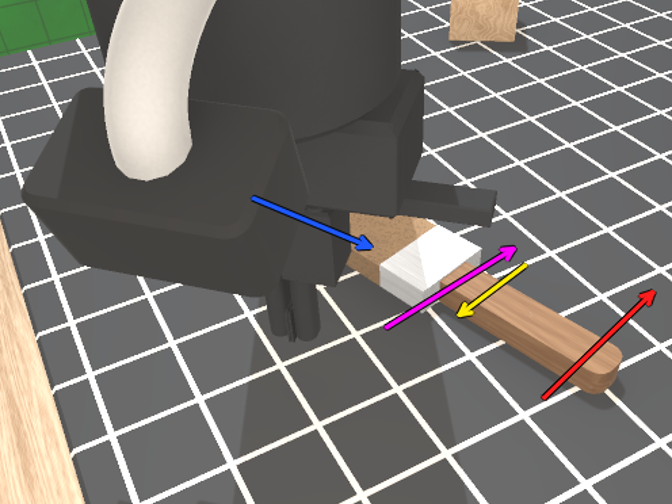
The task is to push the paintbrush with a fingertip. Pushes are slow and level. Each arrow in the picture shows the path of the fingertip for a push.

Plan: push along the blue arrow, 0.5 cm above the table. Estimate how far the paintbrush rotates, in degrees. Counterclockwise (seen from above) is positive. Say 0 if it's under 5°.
0
